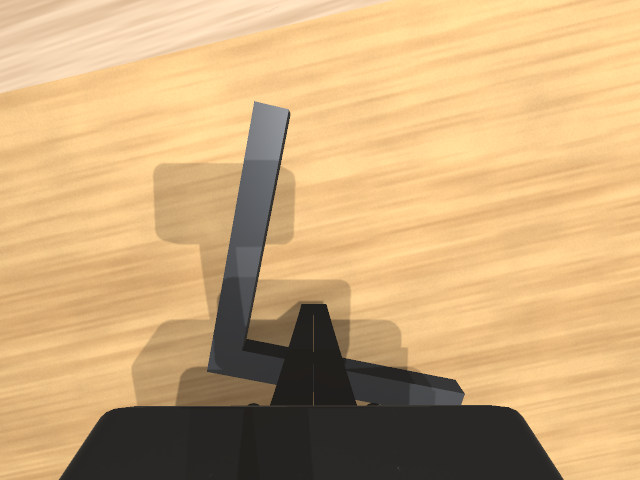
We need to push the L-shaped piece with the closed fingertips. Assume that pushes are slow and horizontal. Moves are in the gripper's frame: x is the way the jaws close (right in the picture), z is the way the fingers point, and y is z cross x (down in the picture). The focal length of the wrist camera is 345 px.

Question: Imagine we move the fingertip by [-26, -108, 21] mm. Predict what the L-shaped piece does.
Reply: It slides, and turns counterclockwise by about 10° (seen from above).

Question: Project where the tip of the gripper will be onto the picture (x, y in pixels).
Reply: [255, 81]
